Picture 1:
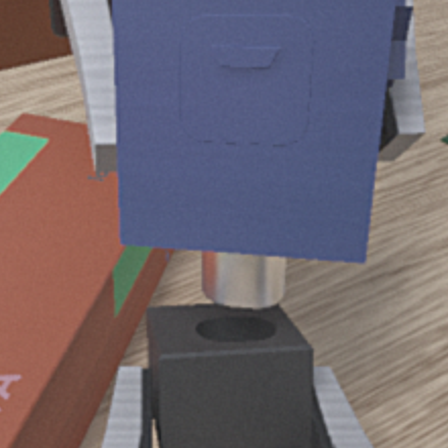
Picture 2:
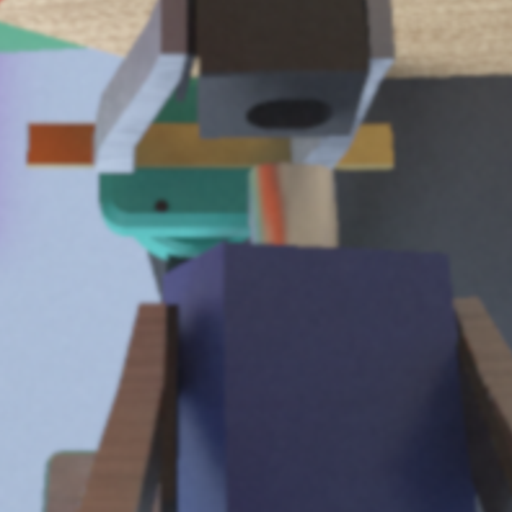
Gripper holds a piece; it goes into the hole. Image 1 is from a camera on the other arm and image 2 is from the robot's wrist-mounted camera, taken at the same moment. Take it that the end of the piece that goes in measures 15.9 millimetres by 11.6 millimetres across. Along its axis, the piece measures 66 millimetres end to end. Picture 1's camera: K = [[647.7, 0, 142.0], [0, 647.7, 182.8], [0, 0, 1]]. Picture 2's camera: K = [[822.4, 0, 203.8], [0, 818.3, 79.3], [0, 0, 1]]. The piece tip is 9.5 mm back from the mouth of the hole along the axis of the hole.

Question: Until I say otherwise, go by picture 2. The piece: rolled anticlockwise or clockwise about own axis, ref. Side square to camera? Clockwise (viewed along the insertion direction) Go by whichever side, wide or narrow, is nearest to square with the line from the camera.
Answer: Clockwise
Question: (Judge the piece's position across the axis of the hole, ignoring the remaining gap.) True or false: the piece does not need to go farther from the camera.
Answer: True
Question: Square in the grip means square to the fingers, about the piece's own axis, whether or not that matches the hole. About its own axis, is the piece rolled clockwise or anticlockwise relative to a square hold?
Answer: Clockwise
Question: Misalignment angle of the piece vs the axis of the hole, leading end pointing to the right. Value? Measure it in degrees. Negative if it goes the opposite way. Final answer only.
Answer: +1.5
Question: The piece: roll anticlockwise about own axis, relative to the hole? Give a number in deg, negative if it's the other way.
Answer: -17.4
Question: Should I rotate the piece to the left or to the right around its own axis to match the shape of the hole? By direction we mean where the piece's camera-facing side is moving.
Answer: Left
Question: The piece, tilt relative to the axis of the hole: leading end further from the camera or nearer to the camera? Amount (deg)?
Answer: 8.8 degrees nearer
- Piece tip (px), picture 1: [242, 292]
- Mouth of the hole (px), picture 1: [236, 328]
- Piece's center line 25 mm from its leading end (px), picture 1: [246, 170]
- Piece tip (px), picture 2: [291, 171]
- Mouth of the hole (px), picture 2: [289, 115]
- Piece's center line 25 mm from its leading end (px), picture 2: [297, 310]
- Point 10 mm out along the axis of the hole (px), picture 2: [292, 164]
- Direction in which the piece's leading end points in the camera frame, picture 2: [0.00, -0.93, 0.37]
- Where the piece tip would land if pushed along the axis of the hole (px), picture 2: [288, 125]
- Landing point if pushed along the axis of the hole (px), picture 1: [241, 337]
